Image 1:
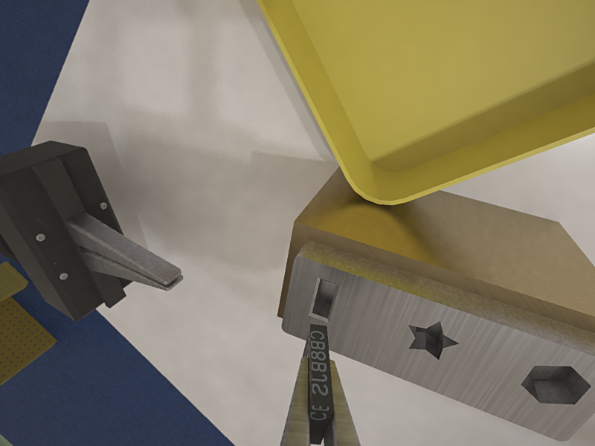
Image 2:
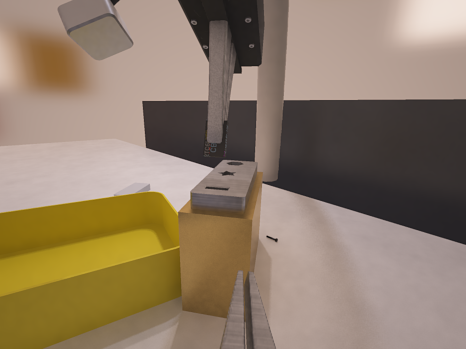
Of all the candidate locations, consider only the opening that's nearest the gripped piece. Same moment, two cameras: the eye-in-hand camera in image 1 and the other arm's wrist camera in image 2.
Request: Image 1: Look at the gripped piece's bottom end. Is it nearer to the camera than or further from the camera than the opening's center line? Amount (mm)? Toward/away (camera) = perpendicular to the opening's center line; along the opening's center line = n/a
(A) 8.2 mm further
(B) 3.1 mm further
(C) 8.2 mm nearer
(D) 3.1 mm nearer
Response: D
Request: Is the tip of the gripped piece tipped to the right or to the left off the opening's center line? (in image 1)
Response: left
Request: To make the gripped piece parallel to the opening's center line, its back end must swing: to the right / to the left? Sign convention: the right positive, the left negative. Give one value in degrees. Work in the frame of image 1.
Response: -18.6
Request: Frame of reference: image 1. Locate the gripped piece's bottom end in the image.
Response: (313, 342)
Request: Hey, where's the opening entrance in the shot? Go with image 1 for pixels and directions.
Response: (323, 300)
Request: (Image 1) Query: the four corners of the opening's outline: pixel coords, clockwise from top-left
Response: (319, 280), (336, 286), (327, 320), (311, 314)
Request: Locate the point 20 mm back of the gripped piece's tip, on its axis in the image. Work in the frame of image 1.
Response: (315, 391)
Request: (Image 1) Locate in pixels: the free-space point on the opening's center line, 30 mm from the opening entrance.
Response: (302, 349)
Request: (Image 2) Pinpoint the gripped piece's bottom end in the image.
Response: (214, 156)
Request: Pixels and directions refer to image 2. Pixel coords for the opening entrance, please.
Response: (216, 187)
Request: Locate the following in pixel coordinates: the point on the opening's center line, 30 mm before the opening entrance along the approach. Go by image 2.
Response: (216, 154)
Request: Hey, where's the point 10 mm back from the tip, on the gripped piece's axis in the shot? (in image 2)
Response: (215, 145)
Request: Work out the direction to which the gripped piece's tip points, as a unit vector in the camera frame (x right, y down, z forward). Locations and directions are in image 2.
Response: [-0.08, 1.00, -0.04]
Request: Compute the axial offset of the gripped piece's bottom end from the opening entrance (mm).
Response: 27.0
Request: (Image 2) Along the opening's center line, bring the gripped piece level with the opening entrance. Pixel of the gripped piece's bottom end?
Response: (214, 186)
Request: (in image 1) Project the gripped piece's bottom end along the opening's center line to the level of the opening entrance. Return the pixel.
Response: (331, 298)
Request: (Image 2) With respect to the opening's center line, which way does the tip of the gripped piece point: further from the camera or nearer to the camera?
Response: nearer
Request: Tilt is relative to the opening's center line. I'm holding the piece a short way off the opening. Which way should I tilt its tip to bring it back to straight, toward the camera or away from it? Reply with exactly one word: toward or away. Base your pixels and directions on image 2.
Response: away
